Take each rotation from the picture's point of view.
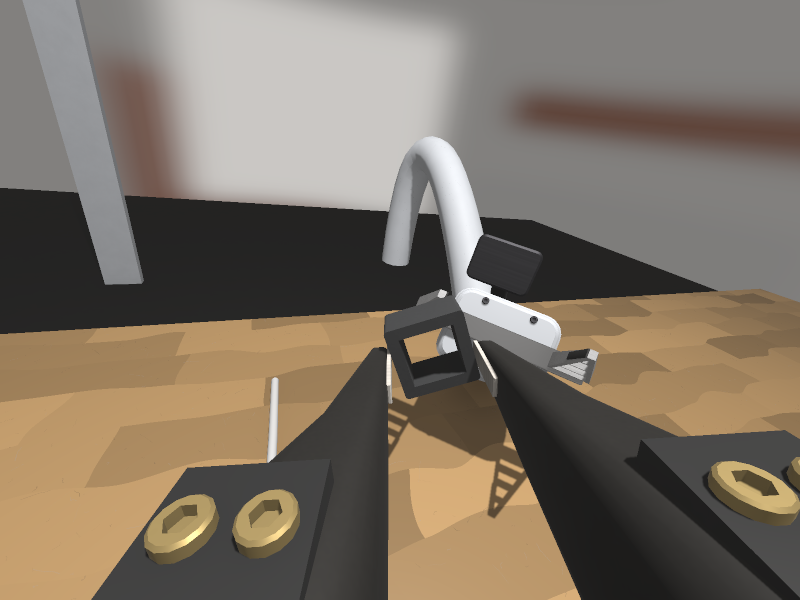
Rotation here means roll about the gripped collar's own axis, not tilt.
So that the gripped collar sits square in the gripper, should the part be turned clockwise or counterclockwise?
Clockwise

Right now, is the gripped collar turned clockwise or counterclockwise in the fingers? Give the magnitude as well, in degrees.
14.1° counterclockwise
